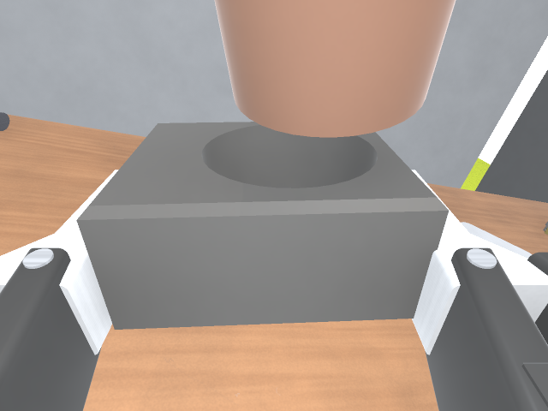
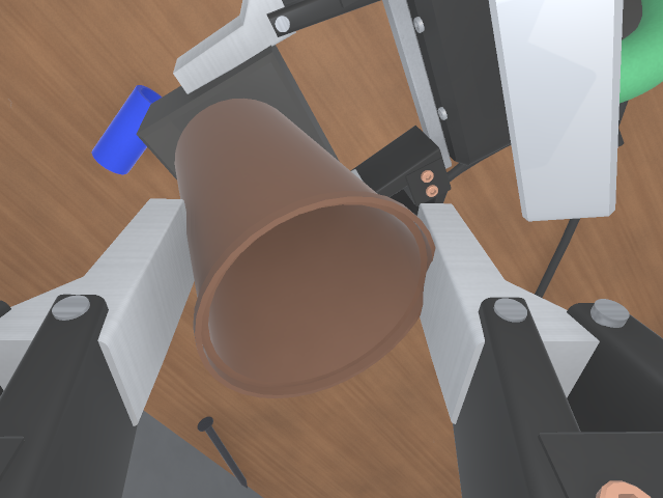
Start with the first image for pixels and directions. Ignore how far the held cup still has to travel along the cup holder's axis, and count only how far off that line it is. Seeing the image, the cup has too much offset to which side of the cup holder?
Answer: The right

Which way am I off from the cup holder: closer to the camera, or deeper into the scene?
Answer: Closer to the camera.

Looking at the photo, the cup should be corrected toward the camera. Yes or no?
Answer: No

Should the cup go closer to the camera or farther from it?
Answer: Farther

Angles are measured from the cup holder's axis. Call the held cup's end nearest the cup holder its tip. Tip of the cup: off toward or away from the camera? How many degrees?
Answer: Away, 14°

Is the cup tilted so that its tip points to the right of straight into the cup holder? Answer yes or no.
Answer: yes

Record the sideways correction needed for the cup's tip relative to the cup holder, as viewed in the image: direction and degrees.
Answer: Left, 2°

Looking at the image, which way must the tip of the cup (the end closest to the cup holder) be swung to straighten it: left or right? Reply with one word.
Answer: left
